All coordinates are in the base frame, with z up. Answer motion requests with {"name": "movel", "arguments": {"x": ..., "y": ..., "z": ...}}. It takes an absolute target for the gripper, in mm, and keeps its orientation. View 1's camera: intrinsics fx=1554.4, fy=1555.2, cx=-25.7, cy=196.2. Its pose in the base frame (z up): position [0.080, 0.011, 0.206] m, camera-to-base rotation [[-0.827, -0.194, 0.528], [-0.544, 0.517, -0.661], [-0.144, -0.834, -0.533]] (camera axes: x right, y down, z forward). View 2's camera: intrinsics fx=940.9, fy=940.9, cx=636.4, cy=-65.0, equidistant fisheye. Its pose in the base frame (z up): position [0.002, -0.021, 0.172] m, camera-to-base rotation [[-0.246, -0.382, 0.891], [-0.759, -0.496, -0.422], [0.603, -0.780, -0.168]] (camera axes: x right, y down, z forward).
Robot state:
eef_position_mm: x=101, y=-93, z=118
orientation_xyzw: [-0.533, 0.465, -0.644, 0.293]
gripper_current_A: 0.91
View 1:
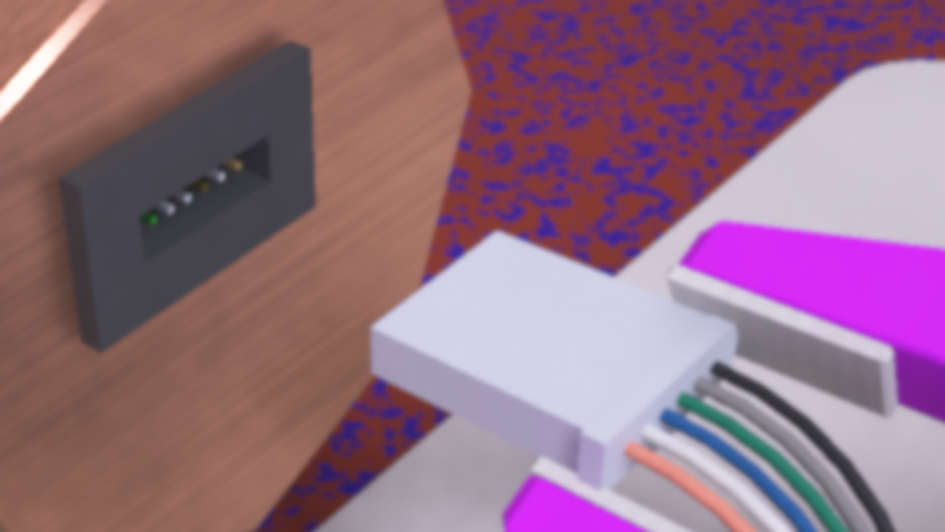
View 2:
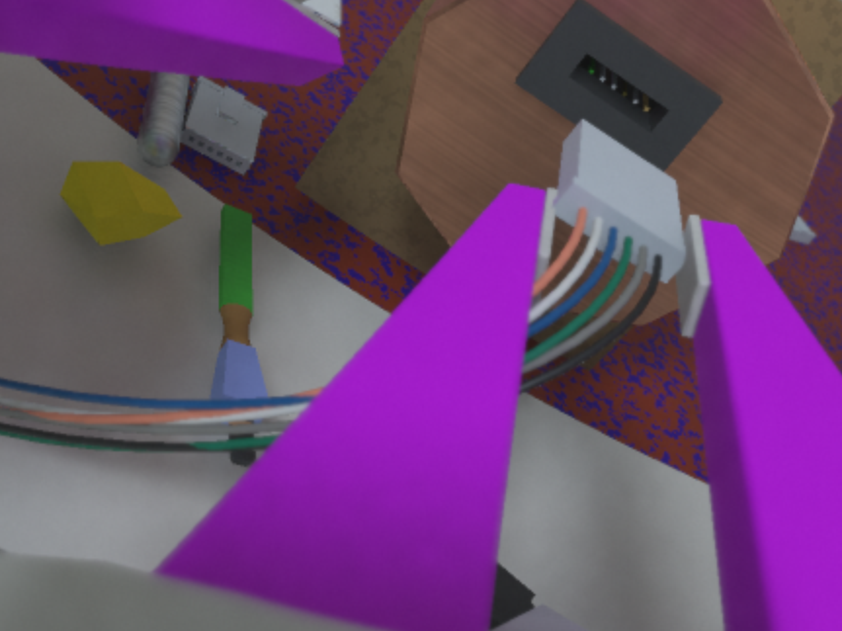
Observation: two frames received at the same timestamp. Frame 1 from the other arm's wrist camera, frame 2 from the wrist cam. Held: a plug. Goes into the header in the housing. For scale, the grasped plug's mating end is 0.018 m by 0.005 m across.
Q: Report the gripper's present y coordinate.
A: -93
